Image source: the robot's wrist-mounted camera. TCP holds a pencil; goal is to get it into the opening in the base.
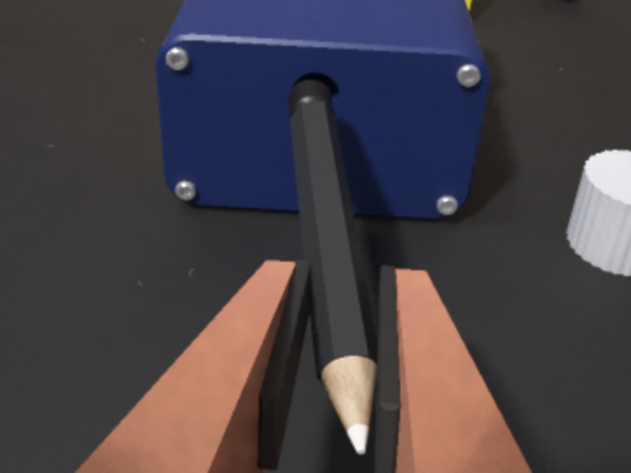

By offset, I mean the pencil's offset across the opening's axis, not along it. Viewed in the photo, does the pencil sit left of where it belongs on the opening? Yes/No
Yes

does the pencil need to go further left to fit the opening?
no

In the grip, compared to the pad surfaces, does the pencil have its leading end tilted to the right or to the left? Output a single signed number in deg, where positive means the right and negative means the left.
-10.1

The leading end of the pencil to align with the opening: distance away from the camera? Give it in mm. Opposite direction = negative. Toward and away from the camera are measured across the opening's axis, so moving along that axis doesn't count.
+3.6

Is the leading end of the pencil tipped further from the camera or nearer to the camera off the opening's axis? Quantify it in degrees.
Nearer, 2.5°

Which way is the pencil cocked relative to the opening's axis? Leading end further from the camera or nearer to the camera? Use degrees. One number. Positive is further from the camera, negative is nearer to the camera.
-2.5

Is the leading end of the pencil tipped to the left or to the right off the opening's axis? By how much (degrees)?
Left, 7.5°
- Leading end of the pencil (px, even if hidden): [309, 96]
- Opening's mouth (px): [315, 93]
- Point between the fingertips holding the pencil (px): [344, 290]
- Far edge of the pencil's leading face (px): [307, 110]
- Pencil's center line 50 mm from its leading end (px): [332, 257]
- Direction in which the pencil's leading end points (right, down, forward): [-0.09, -0.58, 0.81]
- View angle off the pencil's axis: 31.9°
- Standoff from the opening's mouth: 8.2 mm
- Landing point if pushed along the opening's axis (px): [311, 79]
